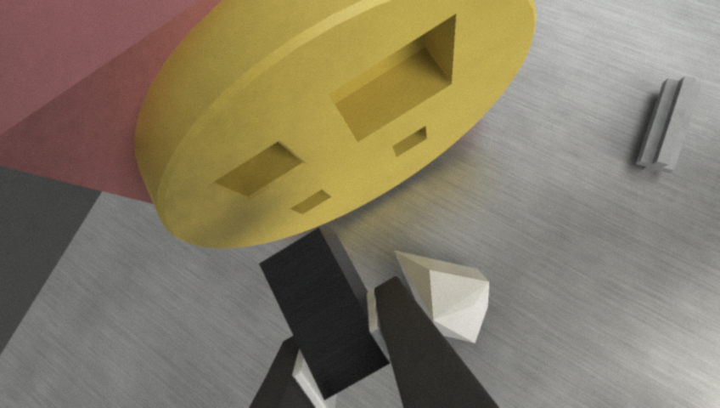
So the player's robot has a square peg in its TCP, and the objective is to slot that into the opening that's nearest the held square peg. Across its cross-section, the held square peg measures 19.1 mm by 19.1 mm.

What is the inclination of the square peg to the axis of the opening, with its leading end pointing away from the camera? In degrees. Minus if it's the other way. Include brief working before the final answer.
If it were straight, the square peg would be seen about 77° from end-on
It's seen about 77° from end-on
Its rear end leans 77 - 77 = 0°
Final answer: 0
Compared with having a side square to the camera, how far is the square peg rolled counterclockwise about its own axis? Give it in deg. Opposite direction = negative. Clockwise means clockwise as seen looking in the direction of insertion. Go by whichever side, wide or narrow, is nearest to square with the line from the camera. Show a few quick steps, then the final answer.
Across its leading end, its midline runs from (273, 264) to (328, 231)
Square to the camera, that would run from (270, 263) to (329, 232)
So it's rolled about 15° counterclockwise
Final answer: 15
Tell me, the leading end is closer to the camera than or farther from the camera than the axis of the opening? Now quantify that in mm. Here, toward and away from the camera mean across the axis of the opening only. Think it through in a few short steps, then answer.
Leading end at (300, 247), opening at (262, 173)
Gap along the axis ≈ 25.7 mm
Pushed straight in, it lands at (263, 175)
Its miss has a component of 1.6 px farther from the camera
Scale that way ≈ 1.4 px/mm
Offset = 1.6 / 1.4 = 1.1 mm
Final answer: 1.1 mm farther
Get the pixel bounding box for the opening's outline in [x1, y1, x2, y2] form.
[212, 143, 304, 199]
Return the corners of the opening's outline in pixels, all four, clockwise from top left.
(212, 184), (277, 143), (304, 164), (249, 199)
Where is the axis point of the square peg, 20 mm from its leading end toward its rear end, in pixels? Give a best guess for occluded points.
(332, 310)
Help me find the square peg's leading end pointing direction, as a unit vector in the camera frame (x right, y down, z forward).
[-0.48, -0.84, 0.25]
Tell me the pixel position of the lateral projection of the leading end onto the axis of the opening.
(299, 247)
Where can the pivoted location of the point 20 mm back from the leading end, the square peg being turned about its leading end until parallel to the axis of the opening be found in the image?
(332, 310)
